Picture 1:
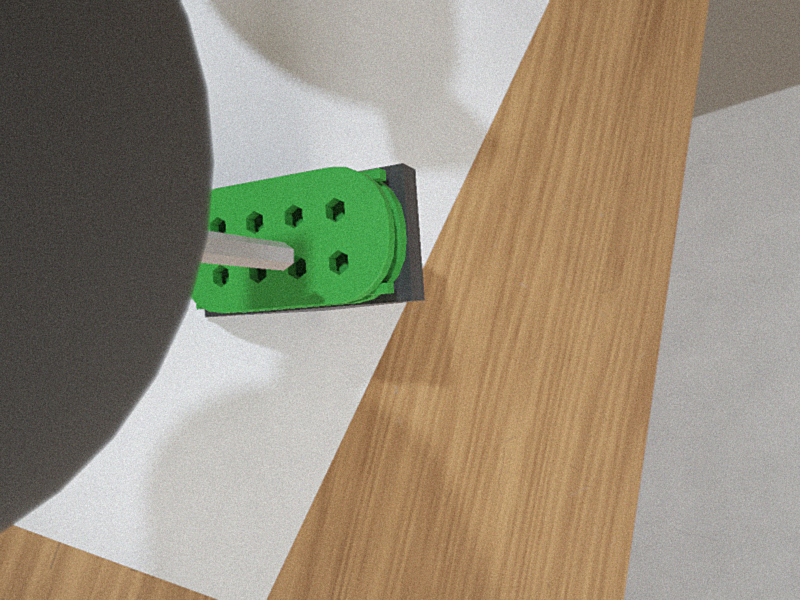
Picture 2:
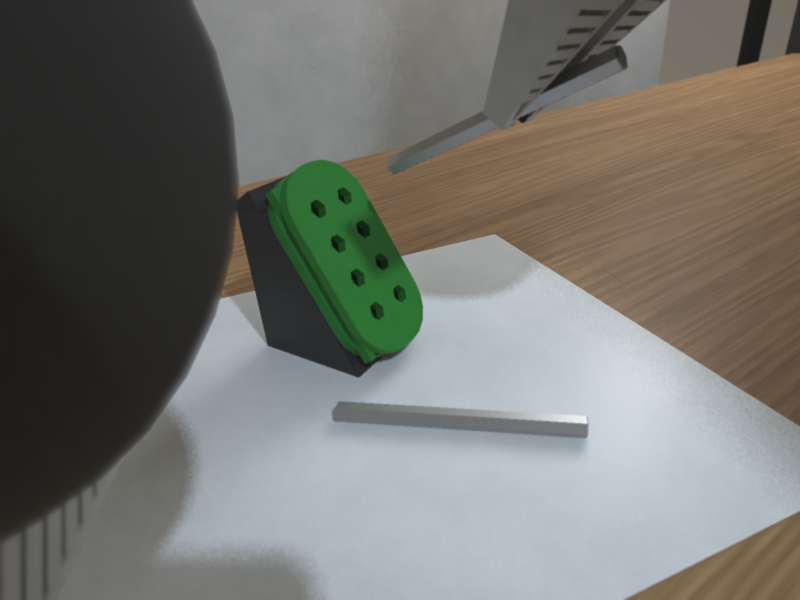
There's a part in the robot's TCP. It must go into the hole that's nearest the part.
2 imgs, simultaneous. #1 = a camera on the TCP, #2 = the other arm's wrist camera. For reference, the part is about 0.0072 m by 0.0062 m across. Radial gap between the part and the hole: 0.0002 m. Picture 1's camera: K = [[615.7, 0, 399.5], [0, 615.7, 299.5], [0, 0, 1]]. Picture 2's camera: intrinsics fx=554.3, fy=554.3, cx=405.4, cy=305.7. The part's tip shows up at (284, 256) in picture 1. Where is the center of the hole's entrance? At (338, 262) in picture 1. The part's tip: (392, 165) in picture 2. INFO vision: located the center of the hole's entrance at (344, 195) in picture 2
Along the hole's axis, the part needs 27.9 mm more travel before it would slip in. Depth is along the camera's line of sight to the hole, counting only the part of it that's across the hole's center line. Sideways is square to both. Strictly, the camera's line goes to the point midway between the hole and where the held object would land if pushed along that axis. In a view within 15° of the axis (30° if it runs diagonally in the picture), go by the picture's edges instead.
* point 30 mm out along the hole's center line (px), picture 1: (280, 256)
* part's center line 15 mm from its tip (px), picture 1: (243, 251)
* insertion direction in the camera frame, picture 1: [0.40, 0.00, 0.91]
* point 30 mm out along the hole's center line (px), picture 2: (396, 163)
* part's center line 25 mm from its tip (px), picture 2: (445, 140)
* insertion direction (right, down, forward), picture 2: [-0.69, 0.25, 0.68]
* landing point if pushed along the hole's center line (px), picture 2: (344, 196)
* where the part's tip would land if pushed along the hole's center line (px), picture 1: (338, 262)

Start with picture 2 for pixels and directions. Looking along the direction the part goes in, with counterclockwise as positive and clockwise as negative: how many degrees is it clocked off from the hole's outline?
-4°

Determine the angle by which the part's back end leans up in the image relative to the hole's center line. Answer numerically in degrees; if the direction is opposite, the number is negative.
-5

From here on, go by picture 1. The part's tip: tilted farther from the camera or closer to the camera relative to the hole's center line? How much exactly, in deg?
6 deg closer

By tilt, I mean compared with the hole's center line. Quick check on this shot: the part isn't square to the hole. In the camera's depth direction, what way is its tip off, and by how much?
Toward the camera, 6°
